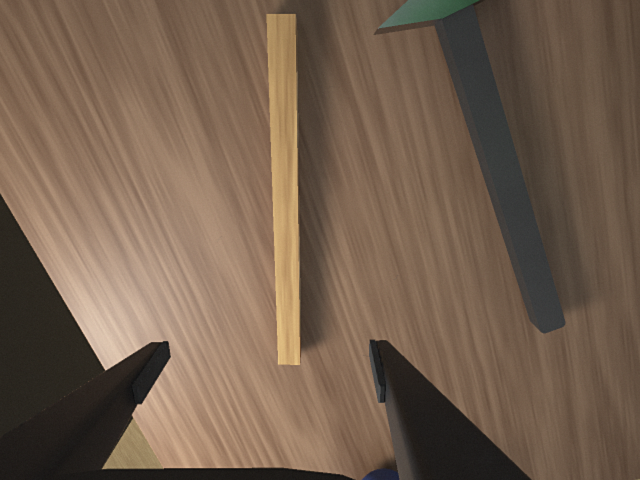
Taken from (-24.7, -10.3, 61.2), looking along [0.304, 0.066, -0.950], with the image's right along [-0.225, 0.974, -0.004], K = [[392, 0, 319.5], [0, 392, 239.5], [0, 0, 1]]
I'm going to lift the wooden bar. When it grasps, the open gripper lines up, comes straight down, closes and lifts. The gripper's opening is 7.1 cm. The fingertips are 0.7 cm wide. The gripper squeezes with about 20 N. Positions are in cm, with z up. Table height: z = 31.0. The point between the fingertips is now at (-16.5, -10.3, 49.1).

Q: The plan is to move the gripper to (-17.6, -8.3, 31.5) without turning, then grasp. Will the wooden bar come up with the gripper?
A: No

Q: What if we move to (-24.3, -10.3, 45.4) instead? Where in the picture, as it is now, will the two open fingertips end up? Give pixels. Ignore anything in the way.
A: (227, 124) and (410, 122)

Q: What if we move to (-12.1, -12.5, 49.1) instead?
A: (99, 433) and (282, 432)

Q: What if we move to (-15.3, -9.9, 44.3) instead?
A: (211, 314) and (358, 313)

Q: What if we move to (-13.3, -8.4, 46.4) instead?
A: (227, 381) and (384, 380)
